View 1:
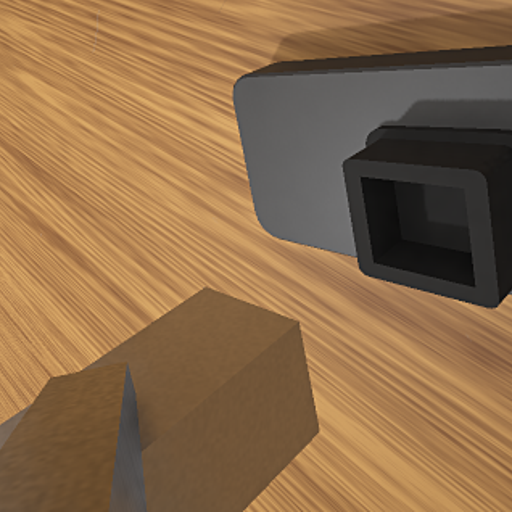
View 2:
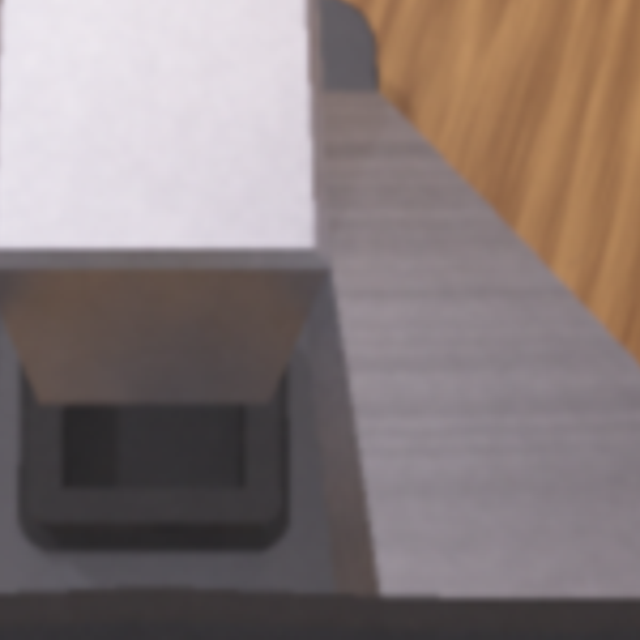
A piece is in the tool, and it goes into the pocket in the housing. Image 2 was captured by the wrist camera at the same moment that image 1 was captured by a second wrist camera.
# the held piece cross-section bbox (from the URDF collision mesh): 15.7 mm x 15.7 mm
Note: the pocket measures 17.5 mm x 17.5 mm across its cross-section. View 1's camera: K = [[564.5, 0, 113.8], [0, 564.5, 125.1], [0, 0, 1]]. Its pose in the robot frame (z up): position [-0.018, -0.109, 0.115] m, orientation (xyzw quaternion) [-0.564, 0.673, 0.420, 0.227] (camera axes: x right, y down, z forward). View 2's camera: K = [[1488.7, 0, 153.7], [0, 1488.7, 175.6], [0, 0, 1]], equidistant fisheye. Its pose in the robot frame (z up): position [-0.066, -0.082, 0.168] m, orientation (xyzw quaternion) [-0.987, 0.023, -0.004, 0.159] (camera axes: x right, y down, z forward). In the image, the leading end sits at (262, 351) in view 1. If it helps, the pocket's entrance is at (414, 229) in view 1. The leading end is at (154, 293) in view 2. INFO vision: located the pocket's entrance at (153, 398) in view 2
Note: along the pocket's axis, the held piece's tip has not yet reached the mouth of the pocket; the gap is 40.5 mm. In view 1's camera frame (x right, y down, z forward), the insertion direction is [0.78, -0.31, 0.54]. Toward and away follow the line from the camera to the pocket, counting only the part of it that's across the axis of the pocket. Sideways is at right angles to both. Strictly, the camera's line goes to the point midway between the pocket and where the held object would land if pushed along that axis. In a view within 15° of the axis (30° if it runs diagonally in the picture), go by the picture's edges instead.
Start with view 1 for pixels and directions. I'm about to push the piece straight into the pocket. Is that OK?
Yes. It's lined up and straight, so guide it straight in.

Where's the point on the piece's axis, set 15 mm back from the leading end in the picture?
(182, 417)

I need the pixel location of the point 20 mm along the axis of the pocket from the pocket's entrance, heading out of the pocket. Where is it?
(350, 282)

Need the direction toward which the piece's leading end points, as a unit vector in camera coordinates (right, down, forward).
[0.78, -0.31, 0.54]

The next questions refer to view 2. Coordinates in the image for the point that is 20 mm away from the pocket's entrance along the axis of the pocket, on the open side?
(153, 358)

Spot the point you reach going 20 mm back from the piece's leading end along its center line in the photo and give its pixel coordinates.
(154, 209)

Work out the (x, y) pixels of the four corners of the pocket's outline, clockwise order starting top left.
(64, 310), (243, 310), (246, 488), (61, 488)

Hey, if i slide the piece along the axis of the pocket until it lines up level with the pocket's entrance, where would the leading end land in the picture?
(154, 393)

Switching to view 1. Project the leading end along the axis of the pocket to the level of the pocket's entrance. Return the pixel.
(411, 228)

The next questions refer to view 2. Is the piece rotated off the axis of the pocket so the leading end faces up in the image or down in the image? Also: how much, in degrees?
0°

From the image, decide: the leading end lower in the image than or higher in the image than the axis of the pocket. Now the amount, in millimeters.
0.5 mm higher
